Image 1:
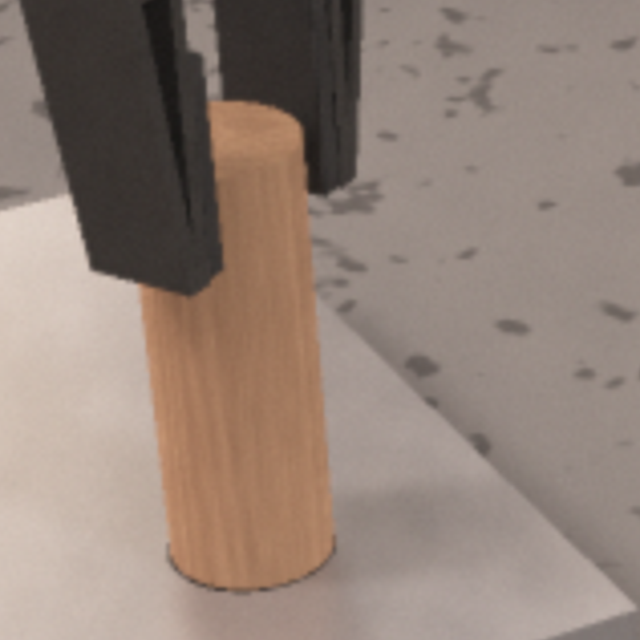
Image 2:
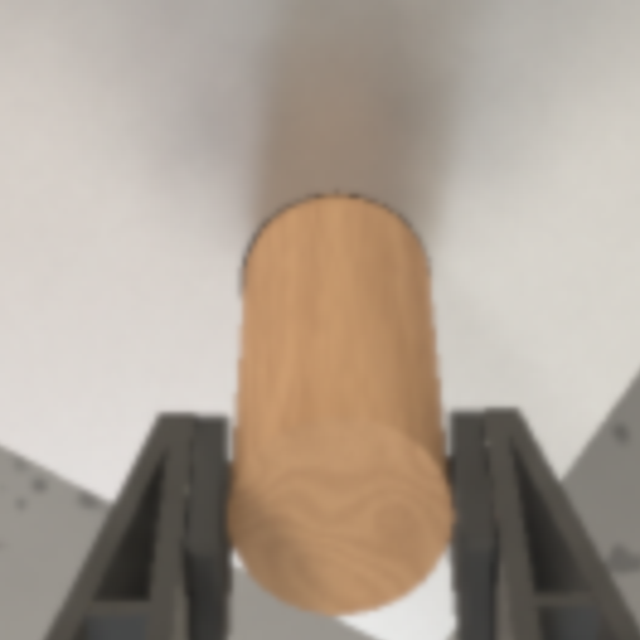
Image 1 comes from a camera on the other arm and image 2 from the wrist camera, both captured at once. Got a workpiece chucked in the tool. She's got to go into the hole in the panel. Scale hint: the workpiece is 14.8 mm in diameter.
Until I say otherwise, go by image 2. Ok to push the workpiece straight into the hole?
Yes. It's lined up and straight, so slide it straight in.
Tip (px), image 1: (252, 543)
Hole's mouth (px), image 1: (251, 545)
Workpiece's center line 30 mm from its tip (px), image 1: (222, 242)
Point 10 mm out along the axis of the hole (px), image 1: (242, 450)
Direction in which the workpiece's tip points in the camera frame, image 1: [0.03, 0.80, 0.60]
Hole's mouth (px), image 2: (335, 283)
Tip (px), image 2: (337, 284)
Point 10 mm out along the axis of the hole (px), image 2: (336, 334)
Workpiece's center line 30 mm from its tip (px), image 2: (339, 454)
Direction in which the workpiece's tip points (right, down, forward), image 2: [-0.01, -0.47, 0.88]
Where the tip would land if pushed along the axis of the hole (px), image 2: (337, 283)
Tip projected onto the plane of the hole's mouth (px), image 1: (252, 545)
